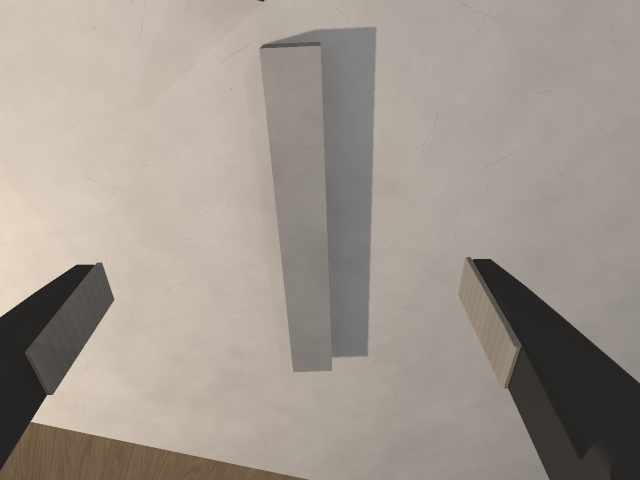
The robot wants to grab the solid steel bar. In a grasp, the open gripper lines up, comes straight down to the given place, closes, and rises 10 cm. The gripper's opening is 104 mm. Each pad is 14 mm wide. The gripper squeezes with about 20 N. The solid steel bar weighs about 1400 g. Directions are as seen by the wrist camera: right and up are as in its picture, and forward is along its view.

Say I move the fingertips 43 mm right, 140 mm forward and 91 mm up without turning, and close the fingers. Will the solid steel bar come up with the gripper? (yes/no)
no

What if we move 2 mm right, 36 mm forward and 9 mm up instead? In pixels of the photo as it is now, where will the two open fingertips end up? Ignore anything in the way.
(162, 248) and (434, 244)

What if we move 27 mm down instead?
(109, 371) and (461, 366)
